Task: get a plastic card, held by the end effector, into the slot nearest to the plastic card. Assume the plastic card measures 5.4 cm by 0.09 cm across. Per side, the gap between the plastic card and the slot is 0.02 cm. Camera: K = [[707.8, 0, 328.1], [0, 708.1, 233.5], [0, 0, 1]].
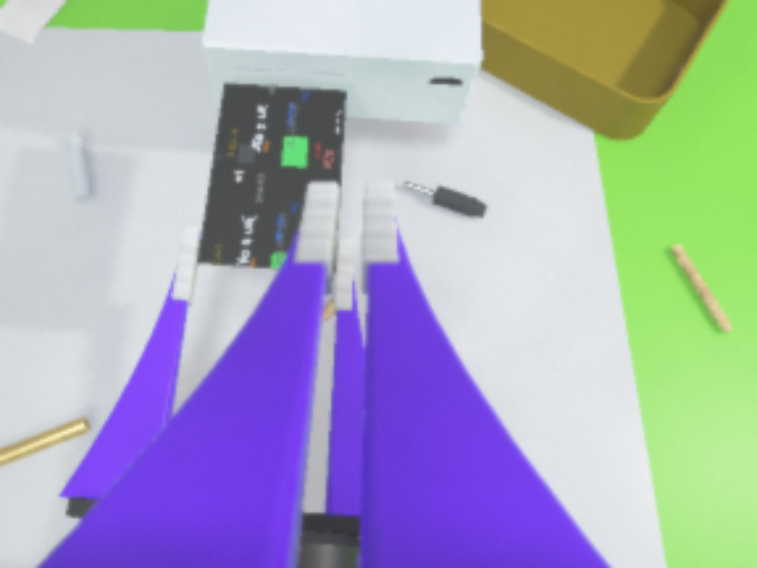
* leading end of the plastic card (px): (285, 86)
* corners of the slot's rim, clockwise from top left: (224, 66), (341, 73), (341, 75), (224, 67)
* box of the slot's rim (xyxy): [224, 66, 341, 75]
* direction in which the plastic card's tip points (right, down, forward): [0.06, -0.90, 0.42]
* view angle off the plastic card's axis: 54°
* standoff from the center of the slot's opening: 8.7 mm
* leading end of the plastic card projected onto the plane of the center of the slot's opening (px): (287, 70)
